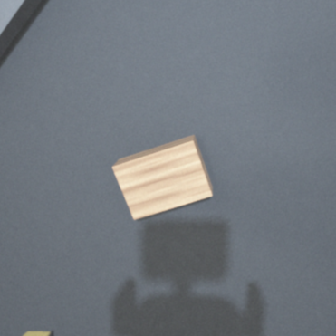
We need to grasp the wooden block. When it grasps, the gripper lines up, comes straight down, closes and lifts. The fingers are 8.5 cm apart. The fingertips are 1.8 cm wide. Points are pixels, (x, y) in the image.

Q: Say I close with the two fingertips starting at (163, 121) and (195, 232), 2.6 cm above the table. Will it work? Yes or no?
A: No
